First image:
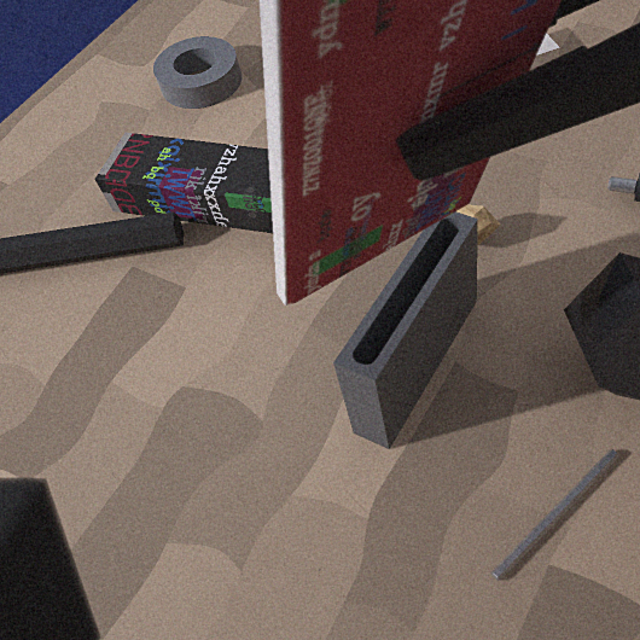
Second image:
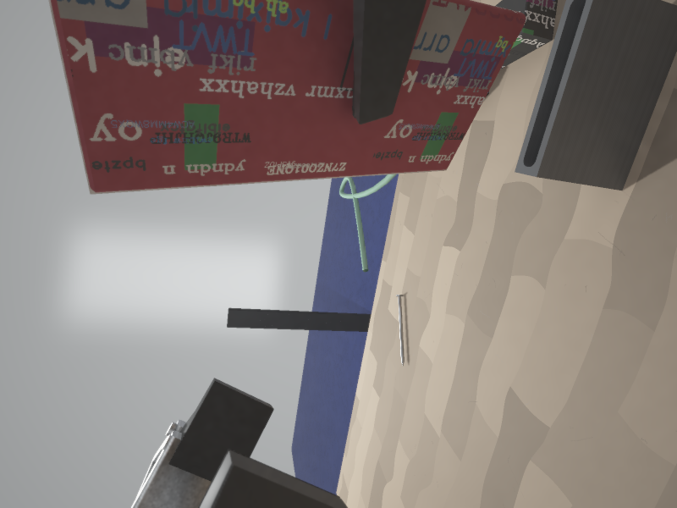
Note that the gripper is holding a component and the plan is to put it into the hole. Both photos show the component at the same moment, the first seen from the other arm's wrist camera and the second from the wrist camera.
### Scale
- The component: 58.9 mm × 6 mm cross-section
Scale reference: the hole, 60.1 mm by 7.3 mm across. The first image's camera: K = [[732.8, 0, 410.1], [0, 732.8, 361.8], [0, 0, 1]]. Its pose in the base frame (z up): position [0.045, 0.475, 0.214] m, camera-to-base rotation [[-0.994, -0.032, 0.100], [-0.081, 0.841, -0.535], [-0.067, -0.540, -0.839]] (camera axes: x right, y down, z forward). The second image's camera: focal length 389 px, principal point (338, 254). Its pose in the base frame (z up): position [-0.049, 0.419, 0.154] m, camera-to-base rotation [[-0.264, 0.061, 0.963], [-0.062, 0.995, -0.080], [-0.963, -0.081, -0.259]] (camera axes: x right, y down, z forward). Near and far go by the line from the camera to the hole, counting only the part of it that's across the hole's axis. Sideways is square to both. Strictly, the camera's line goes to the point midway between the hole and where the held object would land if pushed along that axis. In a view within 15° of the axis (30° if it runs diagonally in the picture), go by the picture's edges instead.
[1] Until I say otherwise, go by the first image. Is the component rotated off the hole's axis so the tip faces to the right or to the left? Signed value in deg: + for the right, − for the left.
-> -11

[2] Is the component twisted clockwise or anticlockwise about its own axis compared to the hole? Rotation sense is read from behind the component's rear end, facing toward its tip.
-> Clockwise

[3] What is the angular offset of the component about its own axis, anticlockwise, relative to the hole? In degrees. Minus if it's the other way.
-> -26

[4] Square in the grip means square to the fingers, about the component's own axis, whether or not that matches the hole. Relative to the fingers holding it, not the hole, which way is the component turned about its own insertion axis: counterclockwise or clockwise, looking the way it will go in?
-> Counterclockwise

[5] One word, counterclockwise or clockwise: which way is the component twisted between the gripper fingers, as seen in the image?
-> counterclockwise

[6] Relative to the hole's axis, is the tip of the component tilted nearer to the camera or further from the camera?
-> Further

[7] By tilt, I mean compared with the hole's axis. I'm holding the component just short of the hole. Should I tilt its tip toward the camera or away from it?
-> Toward the camera.

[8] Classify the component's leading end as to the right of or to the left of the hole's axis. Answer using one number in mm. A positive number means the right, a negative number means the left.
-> -7.2

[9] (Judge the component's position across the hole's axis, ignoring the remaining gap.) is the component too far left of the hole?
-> yes

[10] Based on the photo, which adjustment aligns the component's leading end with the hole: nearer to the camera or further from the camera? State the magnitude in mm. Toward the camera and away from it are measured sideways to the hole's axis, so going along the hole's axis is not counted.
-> 7.1 mm further
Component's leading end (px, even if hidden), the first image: (378, 244)
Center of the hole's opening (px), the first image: (409, 286)
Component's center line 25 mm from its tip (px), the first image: (390, 196)
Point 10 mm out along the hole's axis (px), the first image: (407, 264)
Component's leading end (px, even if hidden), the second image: (478, 101)
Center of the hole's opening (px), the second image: (552, 86)
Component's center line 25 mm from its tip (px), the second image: (428, 98)
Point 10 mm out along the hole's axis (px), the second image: (530, 81)
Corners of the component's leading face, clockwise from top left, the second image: (518, 14), (527, 18), (447, 168), (441, 163)
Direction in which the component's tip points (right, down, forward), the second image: [0.86, -0.15, 0.49]
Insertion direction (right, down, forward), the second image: [0.96, 0.08, 0.26]
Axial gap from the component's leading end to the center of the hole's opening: 27.7 mm
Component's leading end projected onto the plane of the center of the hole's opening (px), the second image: (540, 114)
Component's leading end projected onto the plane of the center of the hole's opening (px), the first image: (388, 308)

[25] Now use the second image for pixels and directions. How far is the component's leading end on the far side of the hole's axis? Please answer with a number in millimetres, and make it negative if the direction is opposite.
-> 0.3

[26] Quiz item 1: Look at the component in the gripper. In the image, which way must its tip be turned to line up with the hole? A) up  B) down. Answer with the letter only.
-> B

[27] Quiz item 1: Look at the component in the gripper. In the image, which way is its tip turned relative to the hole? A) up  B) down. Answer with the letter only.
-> A
